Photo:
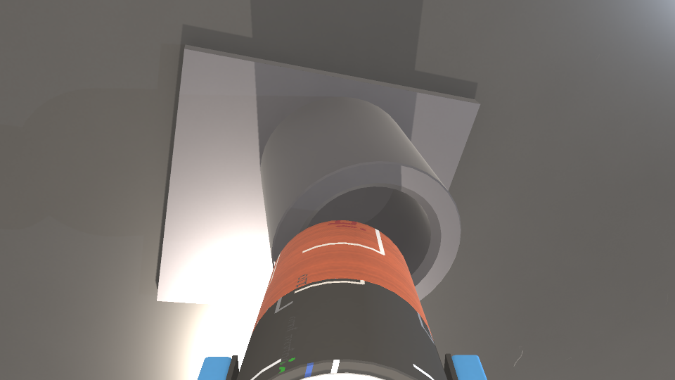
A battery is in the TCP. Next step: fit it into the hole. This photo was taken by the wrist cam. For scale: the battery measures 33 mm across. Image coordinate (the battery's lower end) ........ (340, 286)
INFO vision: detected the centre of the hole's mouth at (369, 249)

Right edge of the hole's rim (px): (432, 227)
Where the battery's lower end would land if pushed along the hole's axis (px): (334, 265)
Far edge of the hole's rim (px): (384, 297)
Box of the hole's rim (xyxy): [302, 190, 433, 302]
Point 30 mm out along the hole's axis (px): (404, 335)

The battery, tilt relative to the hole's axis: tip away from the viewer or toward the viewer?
Away

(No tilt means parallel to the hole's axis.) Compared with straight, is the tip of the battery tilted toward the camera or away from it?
The tip is tilted 18.8° away from the camera.

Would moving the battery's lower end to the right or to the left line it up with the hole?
Right

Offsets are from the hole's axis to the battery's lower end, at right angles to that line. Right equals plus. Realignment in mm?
9.5 mm

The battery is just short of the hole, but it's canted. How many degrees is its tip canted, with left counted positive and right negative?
-5.3°

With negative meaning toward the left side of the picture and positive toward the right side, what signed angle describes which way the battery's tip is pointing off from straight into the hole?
+5.3°
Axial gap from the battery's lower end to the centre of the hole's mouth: 8.5 mm
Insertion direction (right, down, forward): [-0.18, -0.48, 0.86]
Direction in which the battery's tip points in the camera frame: [0.00, -0.22, 0.98]

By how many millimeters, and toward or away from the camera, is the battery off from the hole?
0.9 mm away from the camera.

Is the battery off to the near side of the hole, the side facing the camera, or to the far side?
far
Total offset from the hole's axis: 9.6 mm
